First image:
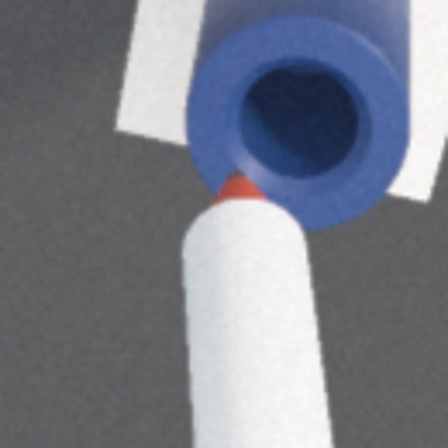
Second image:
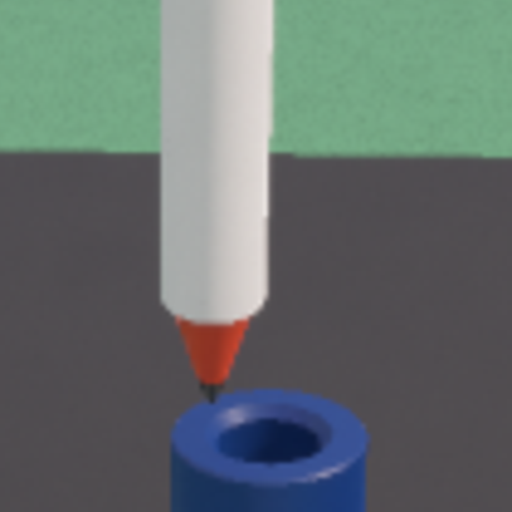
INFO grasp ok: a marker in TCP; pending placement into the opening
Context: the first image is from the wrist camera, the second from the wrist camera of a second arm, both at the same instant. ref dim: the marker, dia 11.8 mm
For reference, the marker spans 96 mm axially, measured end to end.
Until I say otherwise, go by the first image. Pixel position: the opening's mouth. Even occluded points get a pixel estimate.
(297, 128)
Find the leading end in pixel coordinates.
(236, 173)
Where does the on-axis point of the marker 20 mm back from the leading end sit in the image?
(247, 284)
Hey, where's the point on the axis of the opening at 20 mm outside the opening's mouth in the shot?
(289, 220)
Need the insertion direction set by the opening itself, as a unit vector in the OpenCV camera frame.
[0.02, -0.64, 0.77]
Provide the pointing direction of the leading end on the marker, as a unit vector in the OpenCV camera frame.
[-0.09, -0.71, 0.70]
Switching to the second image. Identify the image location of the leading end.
(211, 401)
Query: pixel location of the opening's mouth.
(268, 432)
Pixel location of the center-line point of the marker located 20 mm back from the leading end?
(213, 254)
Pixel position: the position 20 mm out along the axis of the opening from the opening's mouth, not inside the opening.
(269, 275)
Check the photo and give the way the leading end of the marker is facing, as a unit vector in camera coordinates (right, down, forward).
[0.02, 0.81, 0.59]
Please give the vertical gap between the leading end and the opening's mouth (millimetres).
3.3
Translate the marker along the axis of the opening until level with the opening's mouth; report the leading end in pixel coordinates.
(211, 425)
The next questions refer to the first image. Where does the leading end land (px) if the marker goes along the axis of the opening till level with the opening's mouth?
(238, 159)
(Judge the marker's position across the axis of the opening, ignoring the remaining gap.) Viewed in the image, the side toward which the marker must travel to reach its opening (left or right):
Right
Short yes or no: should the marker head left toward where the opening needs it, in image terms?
No
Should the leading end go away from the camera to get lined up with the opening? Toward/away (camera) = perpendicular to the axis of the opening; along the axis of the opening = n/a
no
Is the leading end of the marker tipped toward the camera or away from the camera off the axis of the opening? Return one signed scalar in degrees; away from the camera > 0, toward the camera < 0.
-4
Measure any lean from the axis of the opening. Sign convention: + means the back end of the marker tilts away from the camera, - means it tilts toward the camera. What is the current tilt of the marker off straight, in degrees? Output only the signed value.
+4
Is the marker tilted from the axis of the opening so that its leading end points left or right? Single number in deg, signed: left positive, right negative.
7
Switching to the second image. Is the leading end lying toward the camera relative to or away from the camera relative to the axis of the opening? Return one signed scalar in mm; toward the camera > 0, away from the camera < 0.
-1.7
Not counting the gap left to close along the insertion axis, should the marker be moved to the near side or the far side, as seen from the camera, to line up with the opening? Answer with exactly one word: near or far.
near
